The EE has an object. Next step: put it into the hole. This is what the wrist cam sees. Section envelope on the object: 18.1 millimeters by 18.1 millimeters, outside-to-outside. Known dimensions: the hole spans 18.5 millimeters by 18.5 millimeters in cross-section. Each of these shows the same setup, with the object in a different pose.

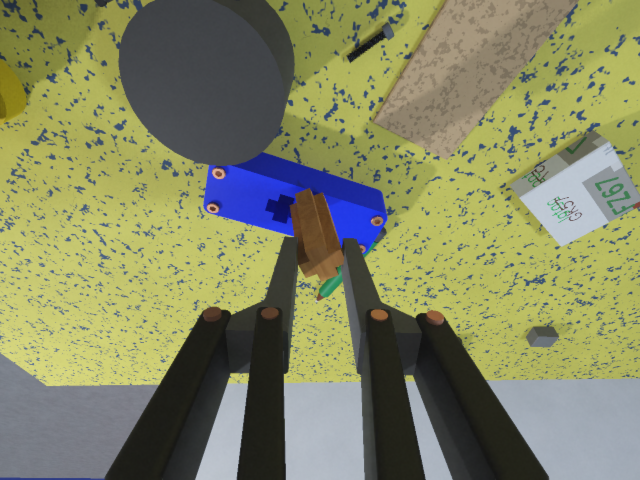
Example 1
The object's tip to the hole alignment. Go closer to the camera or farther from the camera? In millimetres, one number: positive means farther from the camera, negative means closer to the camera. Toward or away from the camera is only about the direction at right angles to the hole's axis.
9

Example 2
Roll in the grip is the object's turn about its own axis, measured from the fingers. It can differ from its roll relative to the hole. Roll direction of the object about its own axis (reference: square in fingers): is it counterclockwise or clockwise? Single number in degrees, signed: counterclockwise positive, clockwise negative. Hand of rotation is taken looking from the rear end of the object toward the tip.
22

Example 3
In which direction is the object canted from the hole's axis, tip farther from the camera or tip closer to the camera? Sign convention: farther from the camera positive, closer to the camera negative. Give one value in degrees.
6
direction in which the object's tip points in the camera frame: [-0.15, -0.61, 0.78]

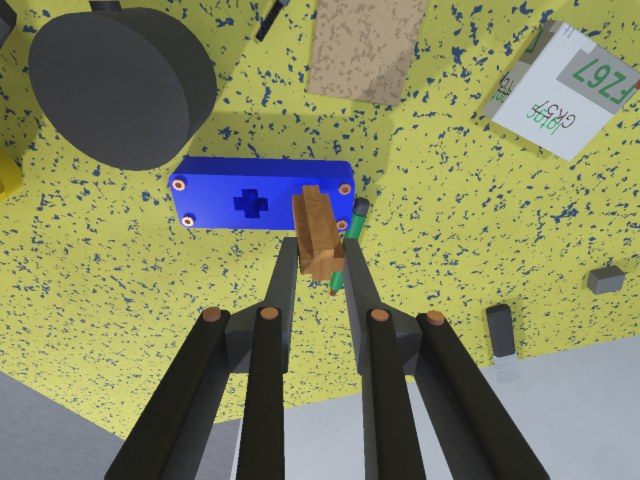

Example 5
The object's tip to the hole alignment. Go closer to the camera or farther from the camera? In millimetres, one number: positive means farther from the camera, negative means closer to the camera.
15

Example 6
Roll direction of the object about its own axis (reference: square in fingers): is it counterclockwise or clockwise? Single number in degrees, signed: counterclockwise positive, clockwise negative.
0

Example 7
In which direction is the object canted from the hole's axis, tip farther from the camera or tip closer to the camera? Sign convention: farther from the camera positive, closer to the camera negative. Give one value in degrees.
-4
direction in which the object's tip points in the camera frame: [-0.14, -0.67, 0.73]

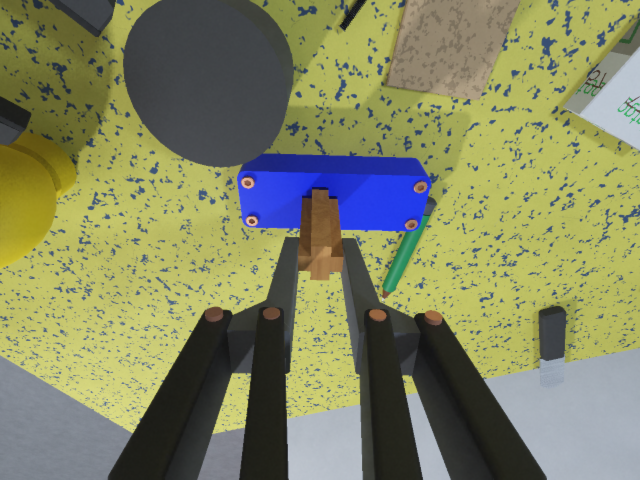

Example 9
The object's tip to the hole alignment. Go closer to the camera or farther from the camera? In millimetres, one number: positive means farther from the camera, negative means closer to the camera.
0

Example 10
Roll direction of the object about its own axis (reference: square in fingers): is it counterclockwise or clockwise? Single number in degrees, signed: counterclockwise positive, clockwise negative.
0

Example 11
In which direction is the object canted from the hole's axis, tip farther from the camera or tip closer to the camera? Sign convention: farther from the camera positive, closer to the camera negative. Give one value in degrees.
0
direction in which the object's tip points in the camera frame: [-0.01, -0.60, 0.80]
